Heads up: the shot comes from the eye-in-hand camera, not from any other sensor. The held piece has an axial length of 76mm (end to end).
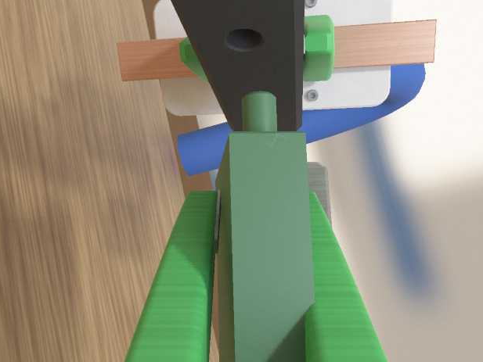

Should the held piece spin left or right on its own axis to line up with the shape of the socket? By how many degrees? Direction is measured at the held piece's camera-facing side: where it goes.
Left, 13.7°

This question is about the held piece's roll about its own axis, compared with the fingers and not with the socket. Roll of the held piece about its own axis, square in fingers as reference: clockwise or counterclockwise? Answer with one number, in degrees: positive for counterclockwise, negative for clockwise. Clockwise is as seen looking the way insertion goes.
-6.1

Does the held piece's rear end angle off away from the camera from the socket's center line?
Yes

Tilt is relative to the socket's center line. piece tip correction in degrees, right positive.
1.9

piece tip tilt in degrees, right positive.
-1.9
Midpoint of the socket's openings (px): [255, 89]
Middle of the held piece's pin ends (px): [245, 126]
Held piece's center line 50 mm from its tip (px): [253, 346]
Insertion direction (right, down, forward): [0.00, -0.97, 0.24]
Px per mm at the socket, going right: 4.1
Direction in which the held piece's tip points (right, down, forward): [-0.03, -0.99, 0.14]
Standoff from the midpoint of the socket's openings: 9.7 mm
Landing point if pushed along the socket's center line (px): [245, 88]
